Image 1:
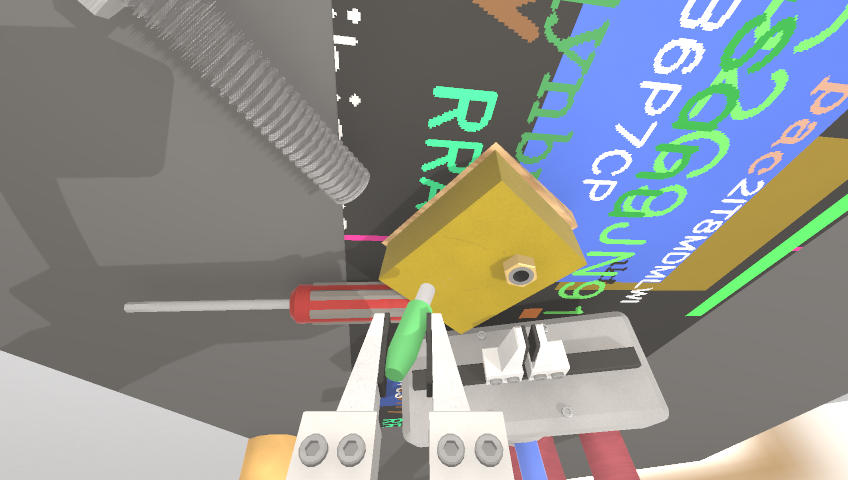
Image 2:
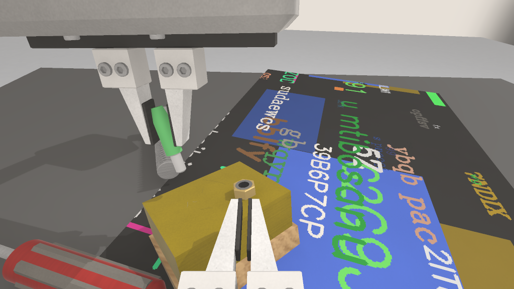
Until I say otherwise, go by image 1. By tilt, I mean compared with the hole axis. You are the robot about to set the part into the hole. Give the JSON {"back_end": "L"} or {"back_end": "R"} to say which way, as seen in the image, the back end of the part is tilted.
{"back_end": "L"}
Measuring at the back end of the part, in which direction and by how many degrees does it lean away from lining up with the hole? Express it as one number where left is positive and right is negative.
+10°
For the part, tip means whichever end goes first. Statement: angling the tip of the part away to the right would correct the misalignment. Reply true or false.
false
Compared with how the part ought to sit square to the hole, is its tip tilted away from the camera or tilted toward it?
Away from the camera
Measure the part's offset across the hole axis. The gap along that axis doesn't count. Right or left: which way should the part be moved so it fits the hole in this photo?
right
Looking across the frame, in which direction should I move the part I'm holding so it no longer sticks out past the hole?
To the right.
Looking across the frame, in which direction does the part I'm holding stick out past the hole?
To the left.
